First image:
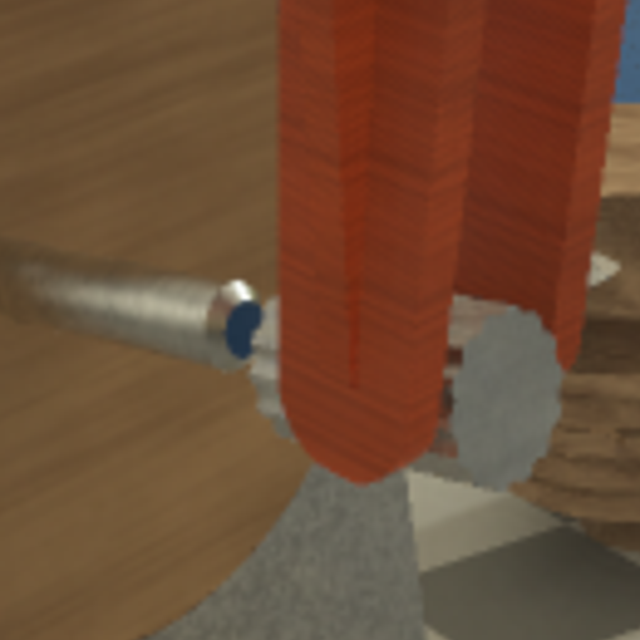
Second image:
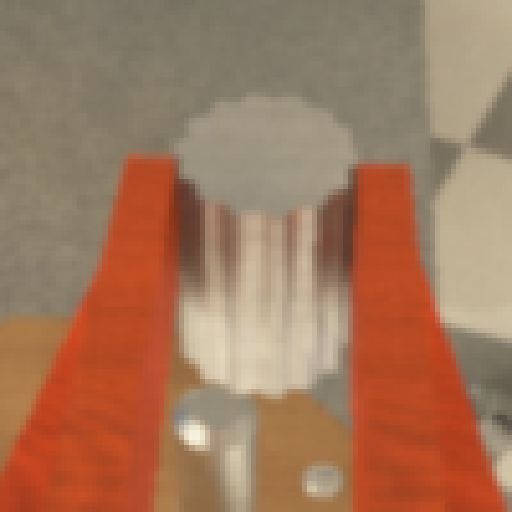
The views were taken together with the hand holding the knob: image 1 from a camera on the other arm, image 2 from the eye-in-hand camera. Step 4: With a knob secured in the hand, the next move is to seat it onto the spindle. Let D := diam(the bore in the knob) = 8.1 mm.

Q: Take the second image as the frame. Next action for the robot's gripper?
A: Move the knob 4.1 mm left and 1.3 mm to the far side. Then guide it straight on.
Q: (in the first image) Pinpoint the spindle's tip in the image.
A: (245, 329)
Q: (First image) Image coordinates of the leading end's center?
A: (308, 354)
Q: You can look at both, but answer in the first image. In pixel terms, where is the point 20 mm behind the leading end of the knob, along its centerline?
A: (502, 397)
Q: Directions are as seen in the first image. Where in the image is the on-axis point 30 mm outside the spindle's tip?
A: (524, 390)
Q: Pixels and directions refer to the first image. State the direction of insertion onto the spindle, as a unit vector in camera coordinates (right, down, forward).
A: [-0.67, 0.00, 0.74]
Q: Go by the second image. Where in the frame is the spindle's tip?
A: (216, 407)
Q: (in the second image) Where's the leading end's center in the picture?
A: (263, 334)
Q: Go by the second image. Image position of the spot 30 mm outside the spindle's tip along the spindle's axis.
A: (213, 158)
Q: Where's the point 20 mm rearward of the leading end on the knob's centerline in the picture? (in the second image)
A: (267, 157)
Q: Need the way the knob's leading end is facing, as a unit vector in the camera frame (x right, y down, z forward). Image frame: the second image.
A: [-0.04, 0.75, 0.66]
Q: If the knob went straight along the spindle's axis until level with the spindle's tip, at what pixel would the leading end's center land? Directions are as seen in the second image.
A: (262, 418)
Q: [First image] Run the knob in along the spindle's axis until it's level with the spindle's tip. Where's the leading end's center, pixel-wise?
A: (210, 332)
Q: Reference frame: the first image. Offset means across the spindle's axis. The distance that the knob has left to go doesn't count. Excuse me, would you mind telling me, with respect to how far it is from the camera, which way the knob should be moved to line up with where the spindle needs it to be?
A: Farther from the camera
